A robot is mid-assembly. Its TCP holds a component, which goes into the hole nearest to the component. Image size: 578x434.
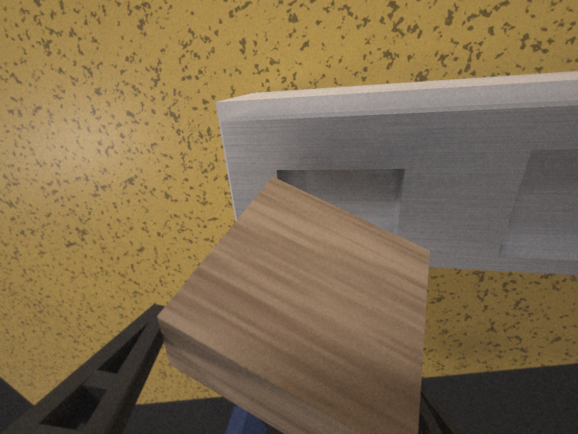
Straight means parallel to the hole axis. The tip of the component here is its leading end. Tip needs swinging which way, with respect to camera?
Away from the camera.
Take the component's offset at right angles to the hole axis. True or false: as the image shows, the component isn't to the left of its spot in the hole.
False
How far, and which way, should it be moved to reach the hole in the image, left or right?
1.0 mm right
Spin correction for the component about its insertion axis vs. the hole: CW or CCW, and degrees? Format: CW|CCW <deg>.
CCW 22
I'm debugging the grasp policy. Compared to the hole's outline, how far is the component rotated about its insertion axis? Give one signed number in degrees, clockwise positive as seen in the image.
22°
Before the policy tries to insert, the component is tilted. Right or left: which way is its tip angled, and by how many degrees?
Right, 13 degrees
